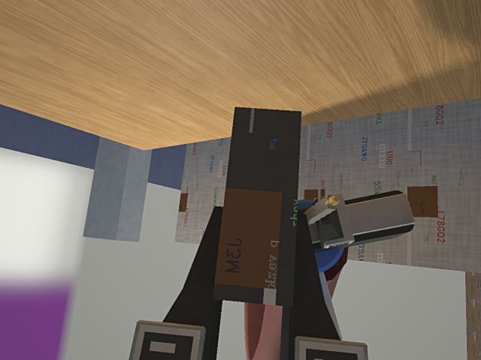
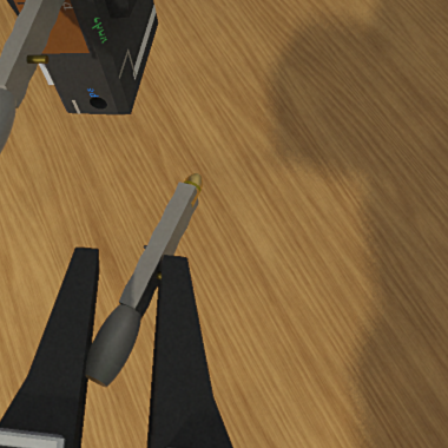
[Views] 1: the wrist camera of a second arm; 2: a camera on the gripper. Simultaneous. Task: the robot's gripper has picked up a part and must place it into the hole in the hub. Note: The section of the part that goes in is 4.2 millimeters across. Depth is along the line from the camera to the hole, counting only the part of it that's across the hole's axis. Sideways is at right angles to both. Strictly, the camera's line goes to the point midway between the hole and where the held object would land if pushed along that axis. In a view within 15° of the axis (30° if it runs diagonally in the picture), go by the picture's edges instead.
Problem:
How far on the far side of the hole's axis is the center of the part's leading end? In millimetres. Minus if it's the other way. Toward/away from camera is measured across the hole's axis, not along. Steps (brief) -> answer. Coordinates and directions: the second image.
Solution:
The second image: tip at (197, 176), hole at (98, 103)
The first image: tip at (336, 199), hole at (269, 175)
Let g be the gap along the axis, d the offset away from the second image's camera, and s the offset to the right in the second image
s ≈ 27.8 mm
In the second image it looks 7.9 mm out along the axis: 0.8 g + 0.6 d - 0.07 s = 7.9
In the first image it looks 6.4 mm out along the axis: 0.33 g - 0.86 d - 0.39 s = 6.4
Solving: g = 21.2 mm, d = -11.9 mm
Answer: -11.9
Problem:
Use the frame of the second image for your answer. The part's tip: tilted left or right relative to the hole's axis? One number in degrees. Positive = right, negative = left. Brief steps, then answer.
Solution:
Tip at (197, 176)
30 mm back along its center line: (140, 290)
If it were straight, that would be at (170, 300)
The difference has a component of 31.0 px left
At about 5.0 px/mm, that's 31.0 / 5.0 = 6.2 mm
Its rear end leans asin(6.2 / 30) = 12° that way, so its tip points right
Answer: 12
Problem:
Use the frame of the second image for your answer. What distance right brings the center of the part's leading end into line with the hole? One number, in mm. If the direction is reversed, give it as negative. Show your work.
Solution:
Tip at (197, 176), hole at (98, 103)
Gap along the axis ≈ 21.2 mm
Pushed straight in, it lands at (213, 103)
Its miss has a component of 110.5 px right
Scale that way ≈ 3.97 px/mm
Offset = 110.5 / 3.97 = 27.8 mm
Answer: -27.8
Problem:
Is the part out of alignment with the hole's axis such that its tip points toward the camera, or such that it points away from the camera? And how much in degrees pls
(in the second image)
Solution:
toward, 2°
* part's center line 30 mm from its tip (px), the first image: (311, 215)
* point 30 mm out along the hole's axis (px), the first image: (266, 196)
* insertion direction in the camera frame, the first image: [-0.03, -0.31, -0.95]
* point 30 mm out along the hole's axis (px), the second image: (65, 199)
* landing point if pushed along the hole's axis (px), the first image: (349, 184)
